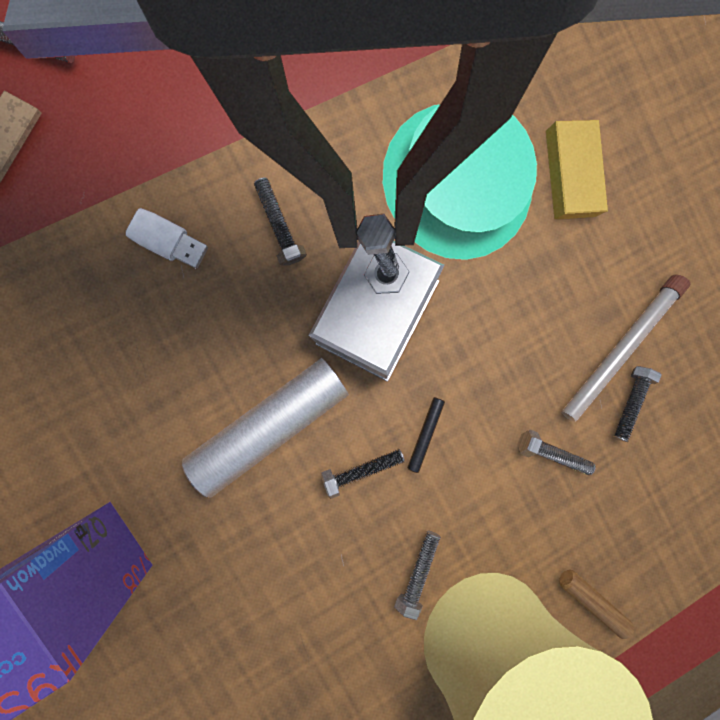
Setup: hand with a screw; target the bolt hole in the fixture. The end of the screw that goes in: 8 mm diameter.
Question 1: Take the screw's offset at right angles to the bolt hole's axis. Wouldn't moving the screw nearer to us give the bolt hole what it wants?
Yes

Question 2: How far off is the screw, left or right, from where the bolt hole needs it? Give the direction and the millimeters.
2 mm right

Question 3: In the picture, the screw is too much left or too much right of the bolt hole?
Too much right

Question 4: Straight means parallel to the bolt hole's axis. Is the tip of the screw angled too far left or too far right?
Too far right

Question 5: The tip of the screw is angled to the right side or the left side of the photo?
It is angled to the right side.

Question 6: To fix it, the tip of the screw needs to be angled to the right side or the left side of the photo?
It needs to be angled to the left side.
